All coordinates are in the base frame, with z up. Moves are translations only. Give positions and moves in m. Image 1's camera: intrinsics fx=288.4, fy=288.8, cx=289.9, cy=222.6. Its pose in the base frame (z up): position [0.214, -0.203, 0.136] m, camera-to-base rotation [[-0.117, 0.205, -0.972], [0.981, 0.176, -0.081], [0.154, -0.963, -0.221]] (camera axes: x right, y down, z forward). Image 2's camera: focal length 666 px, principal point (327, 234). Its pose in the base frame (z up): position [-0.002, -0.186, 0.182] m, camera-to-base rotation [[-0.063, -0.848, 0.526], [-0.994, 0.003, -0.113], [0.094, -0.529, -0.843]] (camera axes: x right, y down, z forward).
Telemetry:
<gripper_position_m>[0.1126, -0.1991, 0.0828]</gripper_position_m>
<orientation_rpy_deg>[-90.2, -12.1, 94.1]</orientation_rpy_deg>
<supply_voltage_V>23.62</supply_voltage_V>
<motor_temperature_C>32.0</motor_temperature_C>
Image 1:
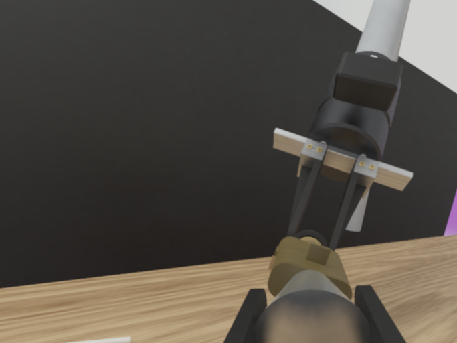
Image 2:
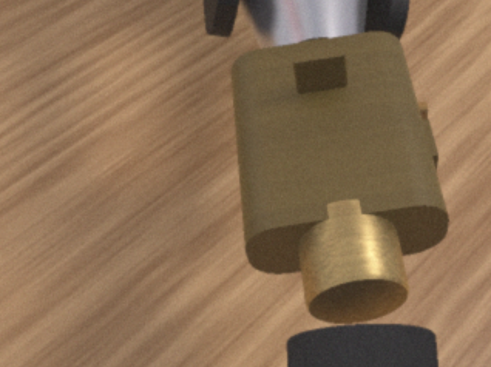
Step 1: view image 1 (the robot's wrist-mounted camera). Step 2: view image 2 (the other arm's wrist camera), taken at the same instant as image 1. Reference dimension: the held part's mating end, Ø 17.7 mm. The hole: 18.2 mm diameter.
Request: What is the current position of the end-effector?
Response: [0.1126, -0.1991, 0.0828]
